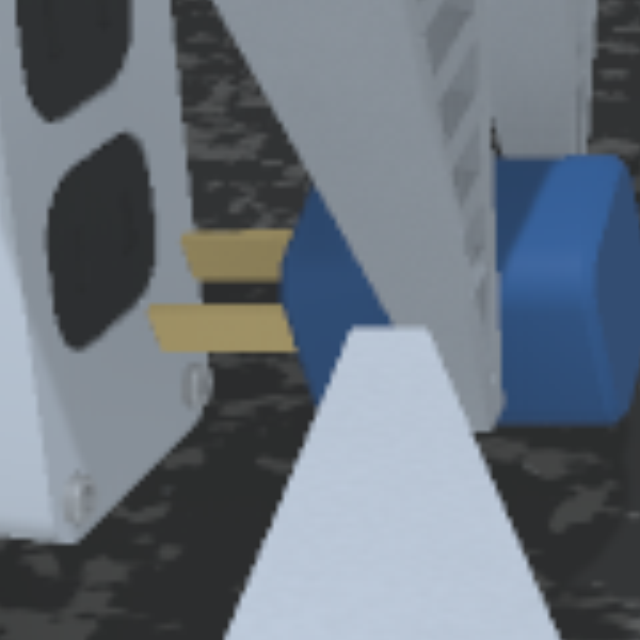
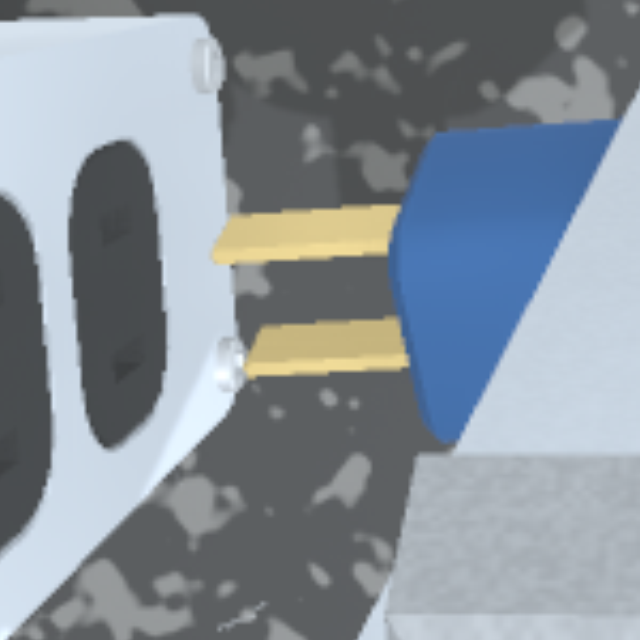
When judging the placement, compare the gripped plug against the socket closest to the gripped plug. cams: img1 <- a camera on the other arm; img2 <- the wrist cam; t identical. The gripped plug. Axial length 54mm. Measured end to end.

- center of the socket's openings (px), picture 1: [104, 240]
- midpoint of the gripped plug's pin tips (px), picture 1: [170, 291]
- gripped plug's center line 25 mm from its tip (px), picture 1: [372, 290]
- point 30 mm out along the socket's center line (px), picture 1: [340, 257]
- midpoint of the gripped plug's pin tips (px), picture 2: [236, 296]
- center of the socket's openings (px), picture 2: [123, 291]
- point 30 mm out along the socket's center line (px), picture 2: [446, 284]
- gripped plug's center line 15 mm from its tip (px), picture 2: [389, 287]
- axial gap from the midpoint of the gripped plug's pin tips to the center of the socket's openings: 8.9 mm
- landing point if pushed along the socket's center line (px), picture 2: [143, 299]
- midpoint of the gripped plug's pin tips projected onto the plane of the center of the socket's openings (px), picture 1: [102, 285]
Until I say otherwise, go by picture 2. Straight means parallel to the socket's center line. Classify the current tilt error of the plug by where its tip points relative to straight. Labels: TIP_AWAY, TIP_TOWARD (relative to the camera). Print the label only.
TIP_AWAY
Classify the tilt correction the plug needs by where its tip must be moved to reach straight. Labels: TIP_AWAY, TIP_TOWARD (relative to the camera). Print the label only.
TIP_TOWARD
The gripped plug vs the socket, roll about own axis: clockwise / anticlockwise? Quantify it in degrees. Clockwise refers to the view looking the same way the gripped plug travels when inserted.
19° anticlockwise
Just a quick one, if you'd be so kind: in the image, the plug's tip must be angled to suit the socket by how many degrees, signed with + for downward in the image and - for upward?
-2°
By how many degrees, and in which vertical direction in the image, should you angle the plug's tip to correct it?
2° up
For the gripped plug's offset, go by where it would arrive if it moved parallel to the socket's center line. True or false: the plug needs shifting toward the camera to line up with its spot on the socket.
True
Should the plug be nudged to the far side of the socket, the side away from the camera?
No
